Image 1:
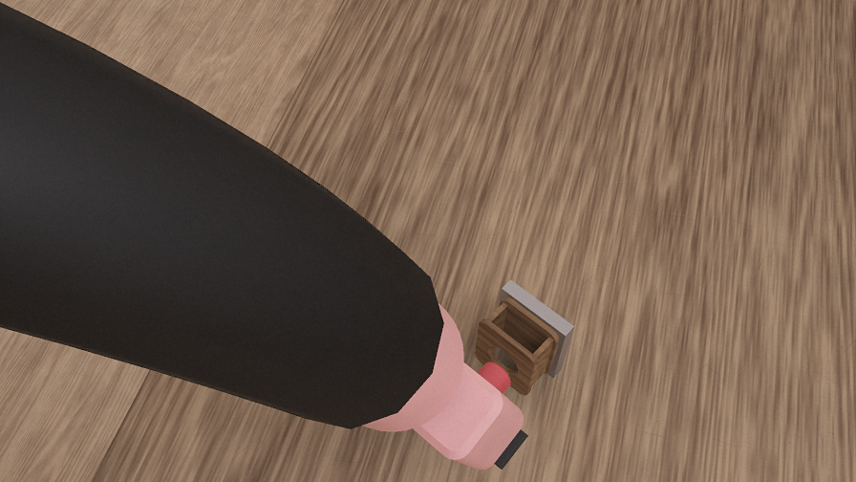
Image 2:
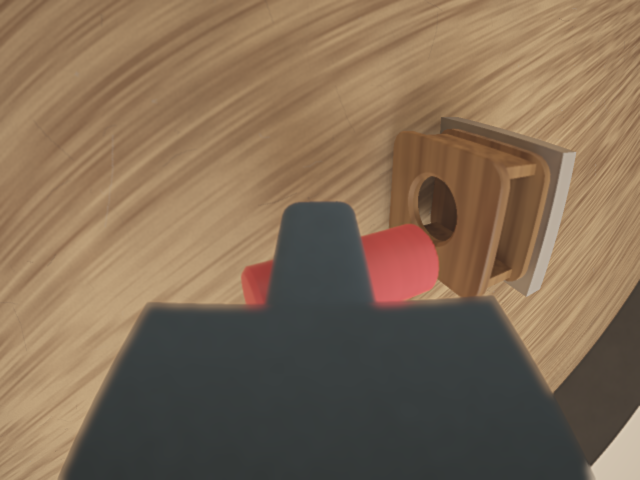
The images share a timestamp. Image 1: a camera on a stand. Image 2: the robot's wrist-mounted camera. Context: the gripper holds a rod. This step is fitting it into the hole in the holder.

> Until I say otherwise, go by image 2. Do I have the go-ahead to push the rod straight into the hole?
Not yet. Shift the rod 11 mm toward the top of the picture and 5 mm further from the camera. Then guide it straight in.
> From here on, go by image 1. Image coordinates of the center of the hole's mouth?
[502, 360]
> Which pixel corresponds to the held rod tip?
[499, 373]
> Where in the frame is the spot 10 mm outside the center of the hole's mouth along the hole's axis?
[491, 372]
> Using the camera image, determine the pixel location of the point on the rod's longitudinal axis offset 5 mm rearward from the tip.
[493, 379]
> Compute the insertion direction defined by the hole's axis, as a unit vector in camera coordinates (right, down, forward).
[0.67, -0.58, 0.45]
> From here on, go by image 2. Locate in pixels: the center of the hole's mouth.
[430, 210]
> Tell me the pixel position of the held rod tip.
[418, 257]
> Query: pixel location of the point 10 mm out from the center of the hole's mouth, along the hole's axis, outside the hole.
[402, 216]
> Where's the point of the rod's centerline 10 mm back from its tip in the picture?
[385, 268]
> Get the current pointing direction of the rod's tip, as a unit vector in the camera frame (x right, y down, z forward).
[0.90, -0.23, 0.36]
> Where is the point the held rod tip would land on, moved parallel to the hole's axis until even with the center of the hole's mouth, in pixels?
[453, 246]
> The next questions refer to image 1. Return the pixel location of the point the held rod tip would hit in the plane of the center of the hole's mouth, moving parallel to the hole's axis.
[513, 358]
